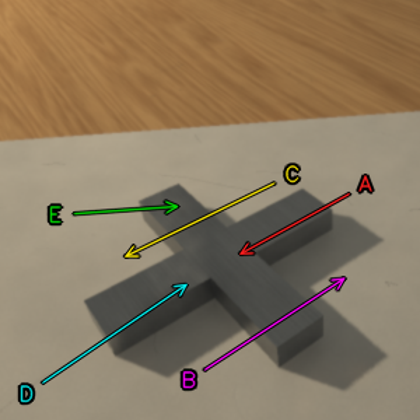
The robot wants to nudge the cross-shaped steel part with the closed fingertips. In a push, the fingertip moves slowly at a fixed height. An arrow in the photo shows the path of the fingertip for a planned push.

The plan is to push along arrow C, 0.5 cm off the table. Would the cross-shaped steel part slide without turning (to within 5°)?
No.
